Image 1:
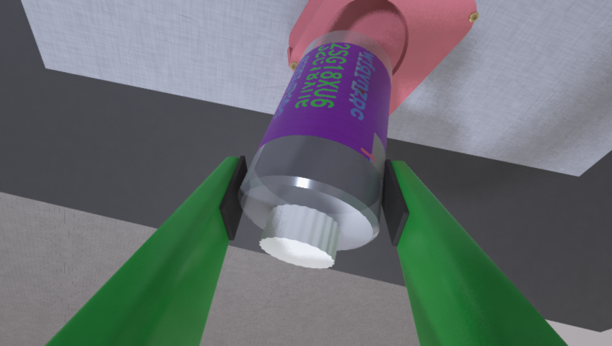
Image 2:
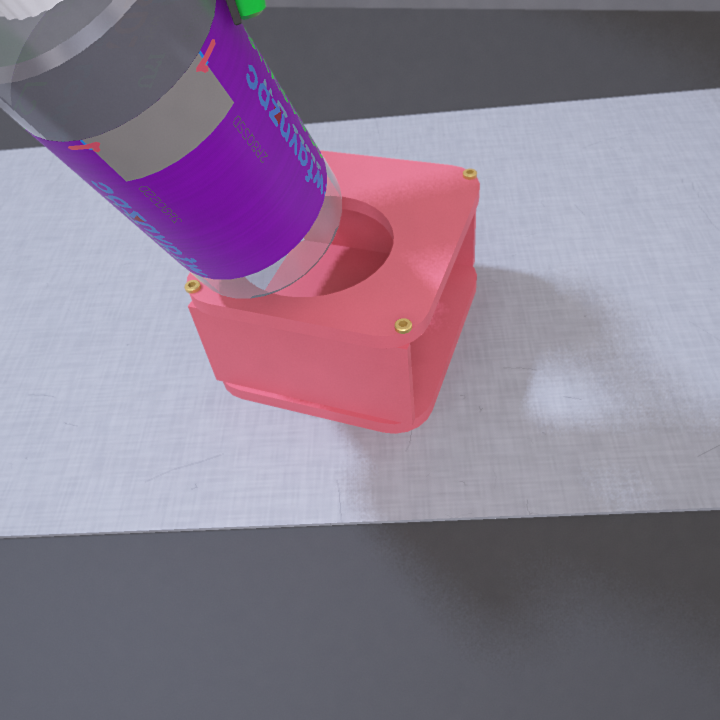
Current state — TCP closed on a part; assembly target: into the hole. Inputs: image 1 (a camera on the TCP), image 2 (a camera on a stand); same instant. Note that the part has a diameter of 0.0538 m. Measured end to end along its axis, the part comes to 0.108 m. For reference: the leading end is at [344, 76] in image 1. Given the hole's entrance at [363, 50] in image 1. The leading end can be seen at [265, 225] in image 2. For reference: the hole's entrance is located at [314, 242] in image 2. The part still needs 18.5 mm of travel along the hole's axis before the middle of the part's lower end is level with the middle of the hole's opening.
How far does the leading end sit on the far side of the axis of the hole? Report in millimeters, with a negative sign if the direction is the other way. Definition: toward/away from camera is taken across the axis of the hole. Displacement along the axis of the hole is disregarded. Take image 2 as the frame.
-10
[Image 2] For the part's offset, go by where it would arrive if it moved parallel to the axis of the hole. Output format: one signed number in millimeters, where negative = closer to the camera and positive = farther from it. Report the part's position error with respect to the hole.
-10
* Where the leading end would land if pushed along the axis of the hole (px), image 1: [338, 66]
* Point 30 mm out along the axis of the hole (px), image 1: [378, 65]
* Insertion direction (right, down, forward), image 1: [-0.08, -0.64, 0.76]
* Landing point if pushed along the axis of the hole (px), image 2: [276, 269]
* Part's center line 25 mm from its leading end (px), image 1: [336, 103]
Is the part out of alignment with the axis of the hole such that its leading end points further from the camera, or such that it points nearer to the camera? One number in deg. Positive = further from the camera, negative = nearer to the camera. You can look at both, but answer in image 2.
15
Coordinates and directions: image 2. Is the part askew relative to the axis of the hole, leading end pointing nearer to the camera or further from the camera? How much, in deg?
15° further
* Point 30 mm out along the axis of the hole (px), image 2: [300, 167]
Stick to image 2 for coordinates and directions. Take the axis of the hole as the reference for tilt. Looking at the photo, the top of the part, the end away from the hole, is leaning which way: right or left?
left
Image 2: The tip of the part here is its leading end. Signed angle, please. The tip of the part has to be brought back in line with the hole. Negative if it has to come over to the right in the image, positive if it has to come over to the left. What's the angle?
17°
